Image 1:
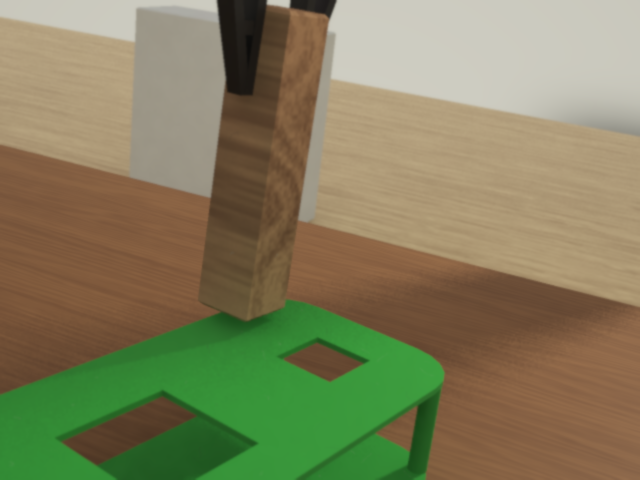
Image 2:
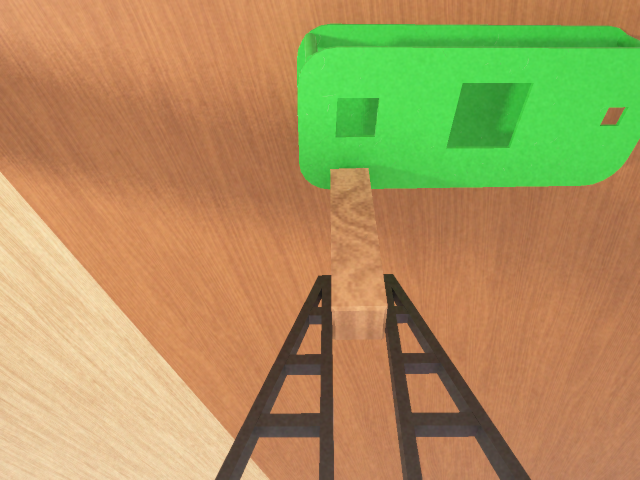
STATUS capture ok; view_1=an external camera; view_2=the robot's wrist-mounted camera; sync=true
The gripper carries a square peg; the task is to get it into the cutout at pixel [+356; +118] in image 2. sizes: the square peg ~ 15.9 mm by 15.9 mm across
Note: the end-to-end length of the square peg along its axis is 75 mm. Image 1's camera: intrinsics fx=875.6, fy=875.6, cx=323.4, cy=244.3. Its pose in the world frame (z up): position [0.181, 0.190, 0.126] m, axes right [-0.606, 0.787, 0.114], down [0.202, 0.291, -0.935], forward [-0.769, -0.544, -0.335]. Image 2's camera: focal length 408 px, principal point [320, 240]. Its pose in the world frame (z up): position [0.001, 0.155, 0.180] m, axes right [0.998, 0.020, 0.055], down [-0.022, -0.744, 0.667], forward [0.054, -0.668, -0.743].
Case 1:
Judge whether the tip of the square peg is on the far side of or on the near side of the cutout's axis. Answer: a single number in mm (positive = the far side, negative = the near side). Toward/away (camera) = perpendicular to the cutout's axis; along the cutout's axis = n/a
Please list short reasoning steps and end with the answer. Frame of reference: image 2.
Image 2: tip at [349, 183], cutout at [356, 118]
Image 1: tip at [241, 307], cutout at [323, 358]
Let g be the gap along the axis, d the offset away from image 2's camera, and s the offset to the right in image 2
s ≈ -9.0 mm
In image 2 it looks 24.9 mm out along the axis: 0.45 g + 0.89 d + 0.05 s = 24.9
In image 1 it looks 10.3 mm out along the axis: 0.89 g + 0.15 d - 0.43 s = 10.3
Solving: g = 2.7 mm, d = 27.1 mm
Final answer: 27.1

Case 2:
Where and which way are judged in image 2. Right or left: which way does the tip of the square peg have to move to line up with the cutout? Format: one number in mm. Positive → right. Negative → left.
9.0

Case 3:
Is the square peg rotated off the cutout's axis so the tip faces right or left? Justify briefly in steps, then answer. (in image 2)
Tip at [349, 183]
50 mm back along its center line: [354, 265]
If it were straight, that would be at [364, 265]
The difference has a component of 9.6 px left
At about 2.93 px/mm, that's 9.6 / 2.93 = 3.3 mm
Its rear end leans asin(3.3 / 50) = 4° that way, so its tip points right
Final answer: right

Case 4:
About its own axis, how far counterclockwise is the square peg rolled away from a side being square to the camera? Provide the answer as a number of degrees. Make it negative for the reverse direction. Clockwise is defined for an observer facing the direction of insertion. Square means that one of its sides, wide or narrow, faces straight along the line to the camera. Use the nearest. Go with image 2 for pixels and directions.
-4

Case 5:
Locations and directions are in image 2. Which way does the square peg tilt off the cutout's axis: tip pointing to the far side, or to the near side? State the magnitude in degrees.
far side, 1 degree

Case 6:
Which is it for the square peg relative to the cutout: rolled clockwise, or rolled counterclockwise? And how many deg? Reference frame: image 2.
counterclockwise, 4 degrees
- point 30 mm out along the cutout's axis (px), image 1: [338, 241]
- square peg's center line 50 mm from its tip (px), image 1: [268, 114]
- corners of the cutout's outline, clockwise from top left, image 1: [275, 356], [317, 337], [370, 360], [329, 382]
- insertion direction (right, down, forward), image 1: [-0.11, 0.94, 0.34]
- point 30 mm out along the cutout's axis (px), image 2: [367, 157]
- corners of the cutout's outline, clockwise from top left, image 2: [337, 98], [379, 98], [375, 137], [335, 137]
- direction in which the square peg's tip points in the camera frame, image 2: [0.01, -0.67, 0.75]
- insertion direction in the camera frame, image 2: [-0.05, -0.67, 0.74]
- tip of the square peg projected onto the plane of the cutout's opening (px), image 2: [348, 179]
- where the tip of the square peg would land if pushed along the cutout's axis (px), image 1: [240, 316]

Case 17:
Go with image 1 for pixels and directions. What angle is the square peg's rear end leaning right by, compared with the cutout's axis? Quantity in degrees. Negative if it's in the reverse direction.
2
